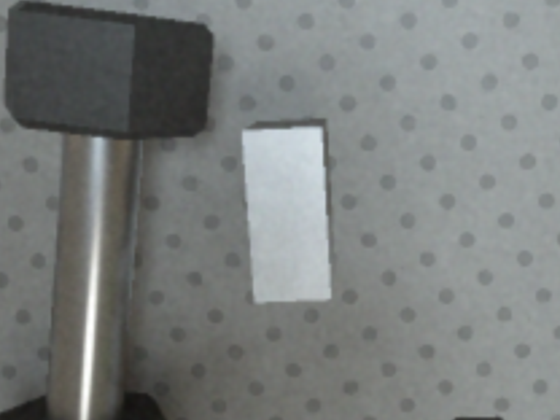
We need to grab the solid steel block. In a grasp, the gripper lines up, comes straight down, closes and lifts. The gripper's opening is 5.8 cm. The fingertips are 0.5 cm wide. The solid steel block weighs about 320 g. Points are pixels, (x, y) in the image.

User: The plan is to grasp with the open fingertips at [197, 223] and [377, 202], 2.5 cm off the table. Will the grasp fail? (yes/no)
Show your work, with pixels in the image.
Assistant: Way in: clear.
The fingers overlap it by 0.5 cm from their tips.
Width at the pads: 2.4 cm
Once gripped, the pads press on it head-on.
Weight: about 320 g
Center of mass: [292, 206], 0.0 cm horizontally from the middle of where it's gripped
The pads can hold that.
Answer: no
